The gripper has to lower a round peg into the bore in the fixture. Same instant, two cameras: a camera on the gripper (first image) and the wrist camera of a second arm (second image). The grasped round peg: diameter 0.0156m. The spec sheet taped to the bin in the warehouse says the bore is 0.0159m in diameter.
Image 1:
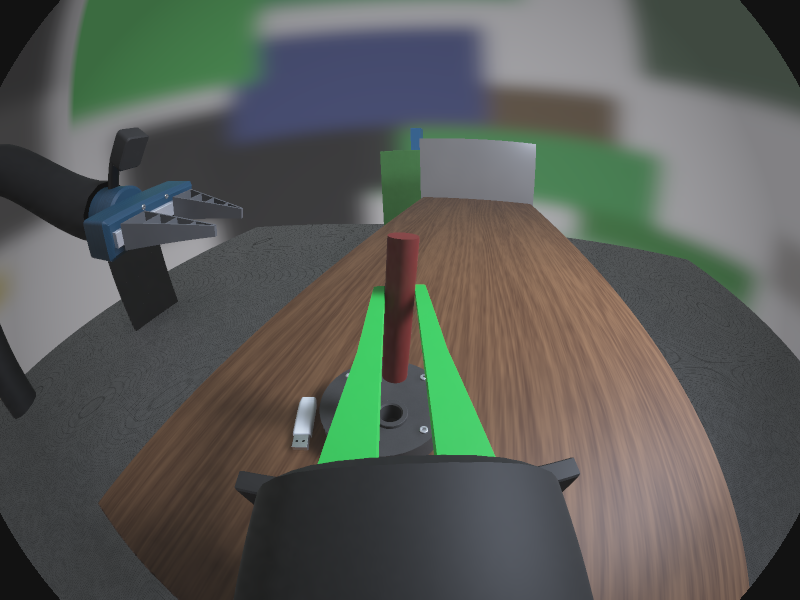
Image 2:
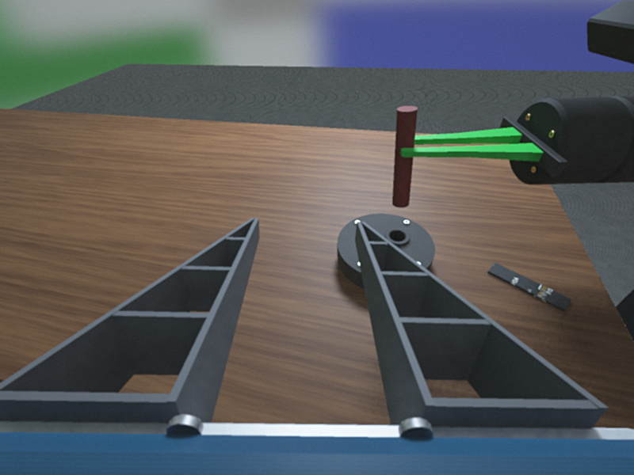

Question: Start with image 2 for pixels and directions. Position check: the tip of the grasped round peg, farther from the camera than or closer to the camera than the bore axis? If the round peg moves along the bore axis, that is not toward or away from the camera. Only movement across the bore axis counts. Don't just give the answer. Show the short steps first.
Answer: Image 2: tip at (400, 203), bore at (397, 235)
Image 1: tip at (394, 374), bore at (390, 412)
Let g be the gap along the axis, d the offset away from image 2's camera, and s the offset to the right in image 2
s ≈ -2.1 mm
In image 2 it looks 30.3 mm out along the axis: 0.75 g + 0.66 d = 30.3
In image 1 it looks 4.8 mm across the axis (right is positive): 0.92 d - 0.39 s = 4.8
Solving: g = 36.6 mm, d = 4.3 mm
Final answer: Farther
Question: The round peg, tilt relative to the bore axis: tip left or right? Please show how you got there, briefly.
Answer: Tip at (400, 203)
50 mm back along its center line: (404, 152)
If it were straight, that would be at (408, 154)
The difference has a component of 4.9 px left
At about 1.23 px/mm, that's 4.9 / 1.23 = 4.0 mm
Its top leans asin(4.0 / 50) = 5° that way, so its tip points right
Final answer: Right
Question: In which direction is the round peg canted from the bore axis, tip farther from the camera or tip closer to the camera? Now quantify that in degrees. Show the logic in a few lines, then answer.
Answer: Tip at (400, 203)
50 mm back along its center line: (404, 152)
If it were straight, that would be at (408, 154)
The difference has a component of 2.1 px farther from the camera
At about 0.56 px/mm, that's 2.1 / 0.56 = 3.8 mm
Its top leans asin(3.8 / 50) = 4° that way, so its tip points closer to the camera
Final answer: 4° closer
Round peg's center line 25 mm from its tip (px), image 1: (396, 341)
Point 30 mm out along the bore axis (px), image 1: (387, 383)
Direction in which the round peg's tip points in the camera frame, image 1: [-0.06, 0.90, 0.43]
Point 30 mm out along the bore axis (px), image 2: (401, 211)
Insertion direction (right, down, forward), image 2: [0.05, 0.74, 0.67]
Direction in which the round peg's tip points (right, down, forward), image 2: [0.10, 0.80, 0.60]
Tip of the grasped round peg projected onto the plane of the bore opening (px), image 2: (395, 232)
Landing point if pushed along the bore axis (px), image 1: (397, 411)
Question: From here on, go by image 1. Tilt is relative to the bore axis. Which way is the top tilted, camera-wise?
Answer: Away from the camera.
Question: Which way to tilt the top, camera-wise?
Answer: Toward the camera.
